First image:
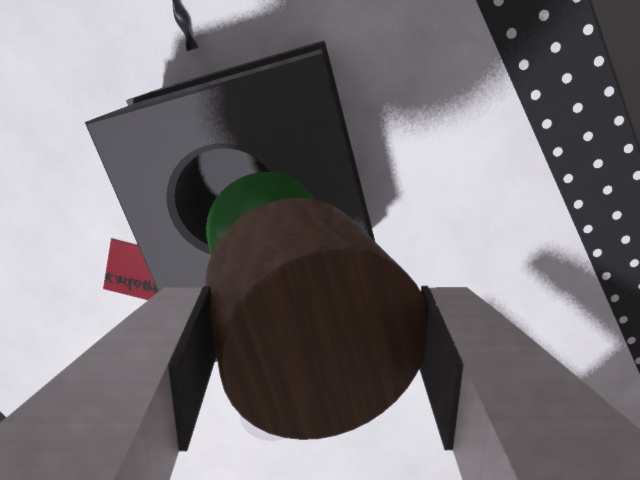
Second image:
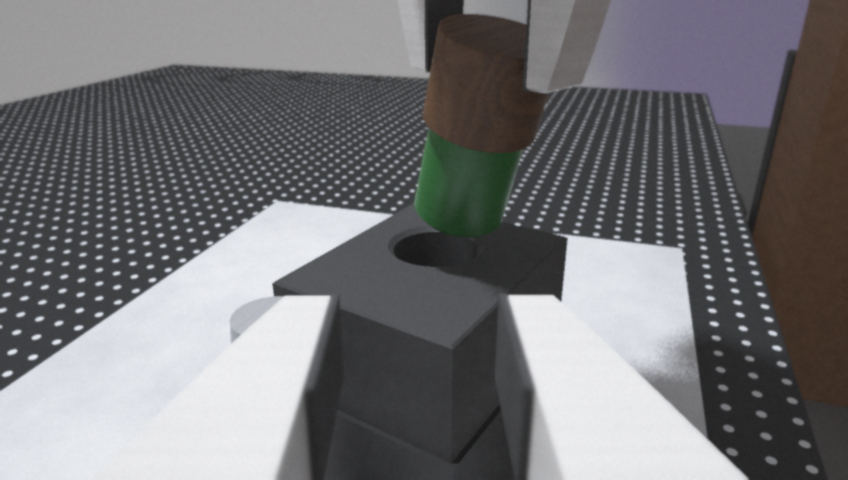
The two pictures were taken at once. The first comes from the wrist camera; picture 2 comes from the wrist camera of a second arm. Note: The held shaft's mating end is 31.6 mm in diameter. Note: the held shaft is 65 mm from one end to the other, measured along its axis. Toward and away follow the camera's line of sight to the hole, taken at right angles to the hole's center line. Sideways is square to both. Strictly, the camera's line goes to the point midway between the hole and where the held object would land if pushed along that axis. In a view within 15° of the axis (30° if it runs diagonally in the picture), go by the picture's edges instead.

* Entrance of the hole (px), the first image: (226,202)
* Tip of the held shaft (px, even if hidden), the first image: (263,225)
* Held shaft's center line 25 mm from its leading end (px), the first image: (281,260)
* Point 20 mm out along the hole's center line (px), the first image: (214,224)
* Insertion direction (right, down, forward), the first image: [-0.01, -0.37, 0.93]
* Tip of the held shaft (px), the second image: (457,214)
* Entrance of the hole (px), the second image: (435,244)
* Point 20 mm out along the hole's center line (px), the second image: (435,195)
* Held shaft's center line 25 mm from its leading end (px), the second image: (472,152)
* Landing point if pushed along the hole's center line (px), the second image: (456,256)
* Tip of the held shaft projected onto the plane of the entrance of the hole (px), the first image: (268,206)
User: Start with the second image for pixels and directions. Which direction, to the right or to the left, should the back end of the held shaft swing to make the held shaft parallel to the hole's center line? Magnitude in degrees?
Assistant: 10° left
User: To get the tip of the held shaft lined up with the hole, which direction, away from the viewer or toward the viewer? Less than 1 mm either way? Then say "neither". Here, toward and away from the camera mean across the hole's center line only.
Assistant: Away
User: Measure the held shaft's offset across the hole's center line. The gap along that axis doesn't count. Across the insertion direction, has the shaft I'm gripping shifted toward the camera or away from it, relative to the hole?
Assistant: It has shifted toward the camera.
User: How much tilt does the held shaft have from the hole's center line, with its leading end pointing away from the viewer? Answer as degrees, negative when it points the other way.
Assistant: 11
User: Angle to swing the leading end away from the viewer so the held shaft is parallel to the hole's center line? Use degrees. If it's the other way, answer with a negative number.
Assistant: -11
